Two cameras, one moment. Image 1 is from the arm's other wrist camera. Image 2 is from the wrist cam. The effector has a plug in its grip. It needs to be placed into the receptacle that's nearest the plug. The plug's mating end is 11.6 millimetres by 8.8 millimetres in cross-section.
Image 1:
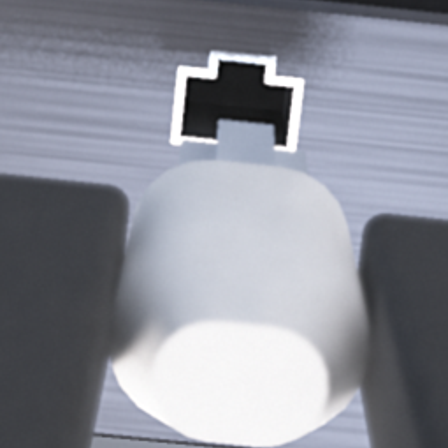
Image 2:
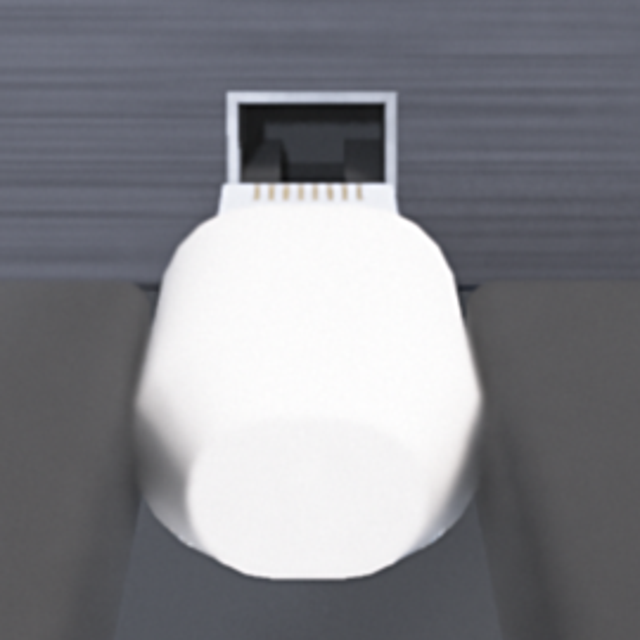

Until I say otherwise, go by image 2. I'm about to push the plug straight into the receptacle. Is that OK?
Yes. It's lined up and straight, so slide it straight in.
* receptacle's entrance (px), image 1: (236, 111)
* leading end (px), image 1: (239, 178)
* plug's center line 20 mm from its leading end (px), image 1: (239, 259)
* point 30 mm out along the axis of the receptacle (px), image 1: (238, 204)
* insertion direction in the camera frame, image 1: [-0.01, -0.20, 0.98]
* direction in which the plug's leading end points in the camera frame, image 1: [0.00, -0.20, 0.98]
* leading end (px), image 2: (308, 230)
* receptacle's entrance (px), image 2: (312, 143)
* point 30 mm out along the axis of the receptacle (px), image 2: (309, 264)
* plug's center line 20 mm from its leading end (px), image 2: (308, 335)
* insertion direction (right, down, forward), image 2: [0.01, -0.20, 0.98]
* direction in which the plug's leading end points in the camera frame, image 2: [0.00, -0.20, 0.98]
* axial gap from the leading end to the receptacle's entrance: 22.7 mm
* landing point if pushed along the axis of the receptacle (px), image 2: (310, 143)
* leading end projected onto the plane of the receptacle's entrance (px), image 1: (238, 111)
